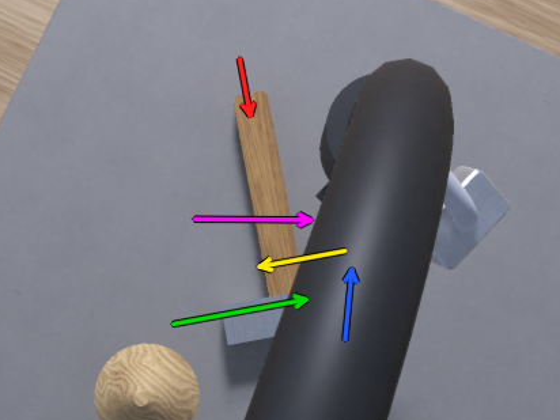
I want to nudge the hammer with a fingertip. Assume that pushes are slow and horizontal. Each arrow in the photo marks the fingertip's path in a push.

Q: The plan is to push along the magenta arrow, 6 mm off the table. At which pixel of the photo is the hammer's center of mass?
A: [283, 304]

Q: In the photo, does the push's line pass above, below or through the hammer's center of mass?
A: Above it

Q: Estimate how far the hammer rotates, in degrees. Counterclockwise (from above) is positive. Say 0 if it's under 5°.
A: -36
